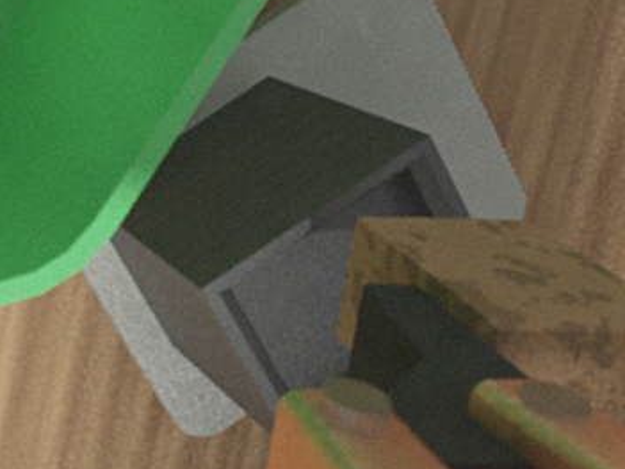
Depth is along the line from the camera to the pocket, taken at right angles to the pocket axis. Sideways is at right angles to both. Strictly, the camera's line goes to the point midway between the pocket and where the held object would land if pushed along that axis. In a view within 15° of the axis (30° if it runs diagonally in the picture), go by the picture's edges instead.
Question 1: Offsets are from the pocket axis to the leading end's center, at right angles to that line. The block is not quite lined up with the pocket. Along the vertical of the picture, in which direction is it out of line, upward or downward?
Upward

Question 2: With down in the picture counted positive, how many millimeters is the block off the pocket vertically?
-6.4 mm

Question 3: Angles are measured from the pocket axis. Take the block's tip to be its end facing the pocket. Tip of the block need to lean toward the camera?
Yes

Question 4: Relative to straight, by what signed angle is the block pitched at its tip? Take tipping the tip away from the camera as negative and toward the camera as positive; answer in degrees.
-4°

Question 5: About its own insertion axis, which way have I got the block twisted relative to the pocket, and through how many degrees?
Clockwise, through 34 degrees.

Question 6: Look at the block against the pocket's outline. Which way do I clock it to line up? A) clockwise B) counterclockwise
B

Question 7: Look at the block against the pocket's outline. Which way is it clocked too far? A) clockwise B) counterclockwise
A

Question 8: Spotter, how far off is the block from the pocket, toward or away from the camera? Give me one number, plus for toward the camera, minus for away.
+4.6 mm

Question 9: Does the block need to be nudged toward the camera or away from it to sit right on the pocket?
Away from it

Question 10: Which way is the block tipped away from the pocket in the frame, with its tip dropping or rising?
rising
